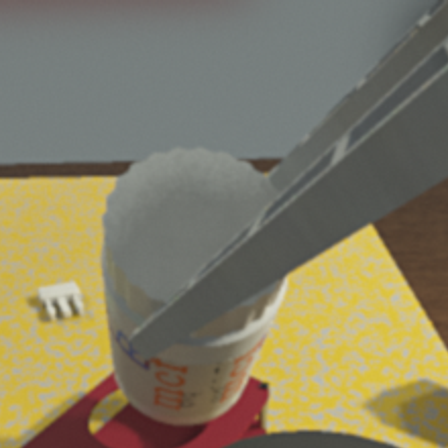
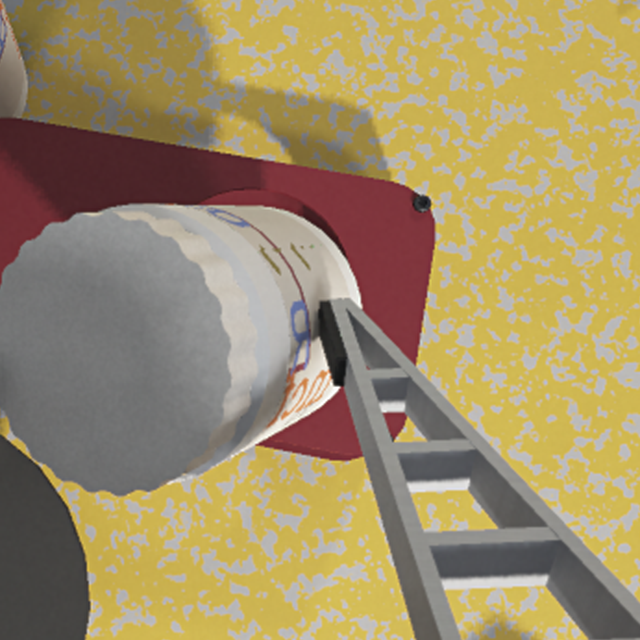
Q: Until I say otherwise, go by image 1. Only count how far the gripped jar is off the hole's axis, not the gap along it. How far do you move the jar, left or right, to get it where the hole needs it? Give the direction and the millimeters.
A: 15.2 mm left

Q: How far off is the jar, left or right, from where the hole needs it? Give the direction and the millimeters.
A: 15.2 mm right

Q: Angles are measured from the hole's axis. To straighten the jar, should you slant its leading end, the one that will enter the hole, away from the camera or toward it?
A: toward

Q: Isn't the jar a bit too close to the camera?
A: Yes

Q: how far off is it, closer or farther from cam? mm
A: closer, 7.8 mm

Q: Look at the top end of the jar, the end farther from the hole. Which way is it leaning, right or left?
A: Right

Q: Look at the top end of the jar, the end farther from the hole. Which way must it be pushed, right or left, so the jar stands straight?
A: Left
